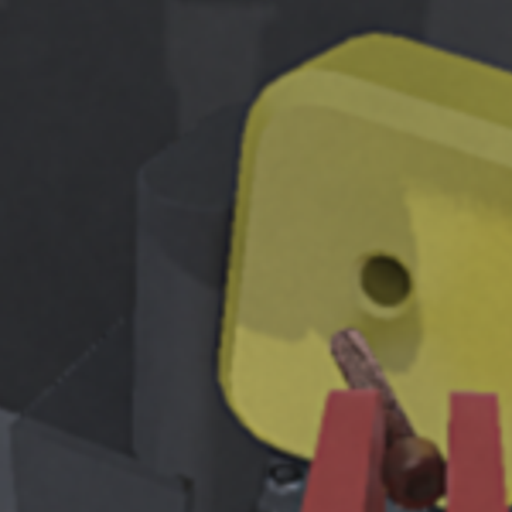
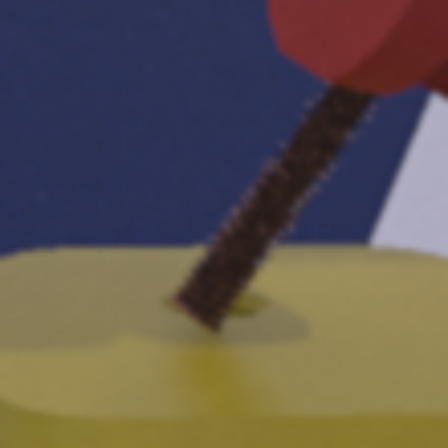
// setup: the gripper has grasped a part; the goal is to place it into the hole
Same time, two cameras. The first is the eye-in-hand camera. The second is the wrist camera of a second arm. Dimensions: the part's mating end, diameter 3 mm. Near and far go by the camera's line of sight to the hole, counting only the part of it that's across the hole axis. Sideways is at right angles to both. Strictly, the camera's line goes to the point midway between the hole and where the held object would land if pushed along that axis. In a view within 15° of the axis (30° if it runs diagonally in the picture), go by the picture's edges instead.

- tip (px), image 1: (346, 343)
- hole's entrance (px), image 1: (382, 284)
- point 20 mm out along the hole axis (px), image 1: (282, 398)
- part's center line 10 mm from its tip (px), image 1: (381, 410)
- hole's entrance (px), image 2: (216, 303)
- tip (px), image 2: (193, 315)
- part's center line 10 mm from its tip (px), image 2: (315, 144)
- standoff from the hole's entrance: 1 mm
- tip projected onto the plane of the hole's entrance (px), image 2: (192, 334)
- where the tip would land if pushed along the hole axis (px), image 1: (350, 338)

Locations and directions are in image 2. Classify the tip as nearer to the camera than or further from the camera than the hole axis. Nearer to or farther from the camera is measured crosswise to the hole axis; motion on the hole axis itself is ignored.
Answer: nearer

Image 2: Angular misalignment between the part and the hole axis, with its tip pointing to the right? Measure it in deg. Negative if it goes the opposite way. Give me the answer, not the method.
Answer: -34.9

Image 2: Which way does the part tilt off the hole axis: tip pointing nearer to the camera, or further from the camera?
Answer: nearer

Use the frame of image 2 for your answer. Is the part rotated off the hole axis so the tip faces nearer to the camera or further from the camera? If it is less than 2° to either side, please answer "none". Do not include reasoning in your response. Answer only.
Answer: nearer

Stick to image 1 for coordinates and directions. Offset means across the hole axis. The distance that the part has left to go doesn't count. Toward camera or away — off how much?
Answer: 6 mm away from the camera.
